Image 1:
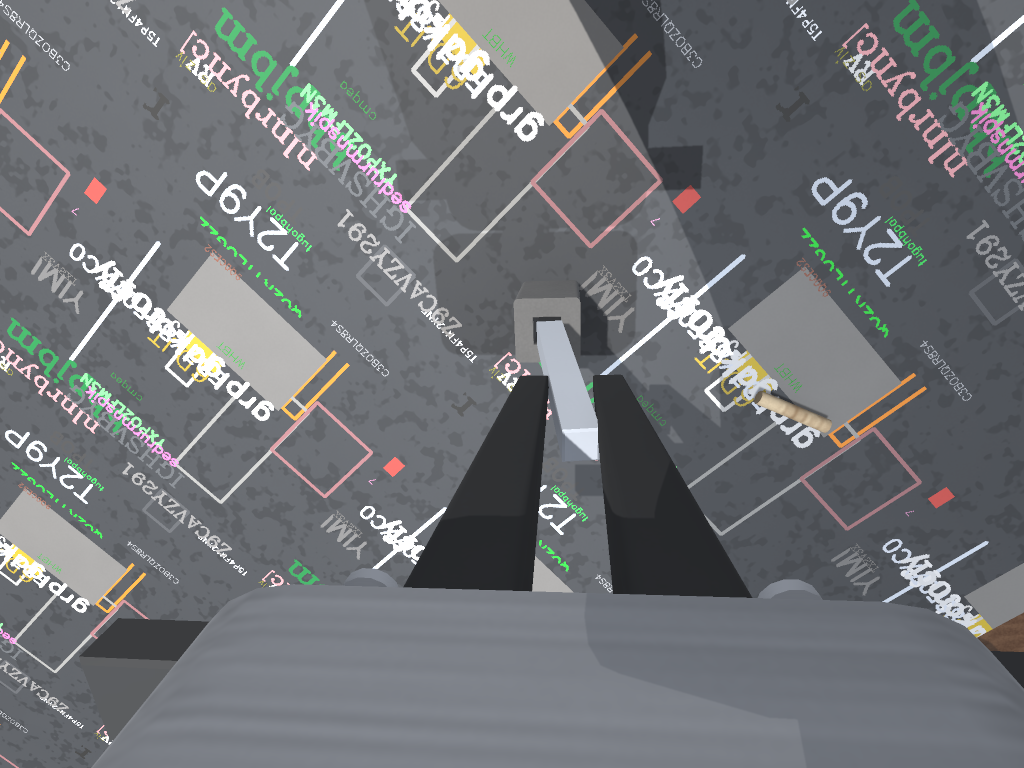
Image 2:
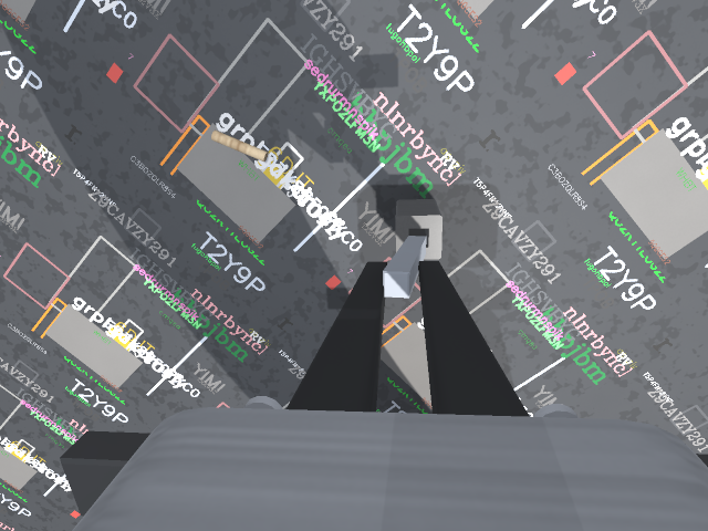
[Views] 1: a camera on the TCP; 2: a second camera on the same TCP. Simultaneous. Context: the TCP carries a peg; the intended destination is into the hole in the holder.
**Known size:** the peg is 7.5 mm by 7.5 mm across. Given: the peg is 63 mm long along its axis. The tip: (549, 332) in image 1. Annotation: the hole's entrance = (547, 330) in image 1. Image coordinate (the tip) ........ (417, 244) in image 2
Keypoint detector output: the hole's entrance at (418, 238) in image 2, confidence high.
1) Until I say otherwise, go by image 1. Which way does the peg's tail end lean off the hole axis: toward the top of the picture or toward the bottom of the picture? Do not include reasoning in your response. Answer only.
down
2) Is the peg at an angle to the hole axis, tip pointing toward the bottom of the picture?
no
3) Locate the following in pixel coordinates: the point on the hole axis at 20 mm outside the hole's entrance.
(544, 347)
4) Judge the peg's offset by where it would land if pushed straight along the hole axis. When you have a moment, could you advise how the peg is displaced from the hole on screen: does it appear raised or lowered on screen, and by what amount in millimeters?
Raised, 1 mm
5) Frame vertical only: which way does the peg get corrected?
Toward the bottom
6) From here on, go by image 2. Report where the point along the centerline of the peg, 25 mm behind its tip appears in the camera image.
(411, 256)
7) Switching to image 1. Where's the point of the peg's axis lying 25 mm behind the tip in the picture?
(558, 366)
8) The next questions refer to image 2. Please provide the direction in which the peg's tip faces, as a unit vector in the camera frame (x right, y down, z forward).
[0.23, -0.23, 0.95]
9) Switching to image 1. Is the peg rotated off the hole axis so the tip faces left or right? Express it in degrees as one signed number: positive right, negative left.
-8
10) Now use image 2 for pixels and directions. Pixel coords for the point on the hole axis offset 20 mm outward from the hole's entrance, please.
(420, 252)
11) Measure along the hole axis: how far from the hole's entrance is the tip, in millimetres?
6 mm
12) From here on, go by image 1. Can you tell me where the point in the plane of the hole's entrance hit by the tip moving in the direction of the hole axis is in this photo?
(549, 327)
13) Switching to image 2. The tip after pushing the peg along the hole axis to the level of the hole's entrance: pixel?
(416, 240)
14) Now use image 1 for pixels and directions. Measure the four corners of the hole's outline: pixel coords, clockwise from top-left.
(533, 317), (561, 316), (561, 344), (533, 344)
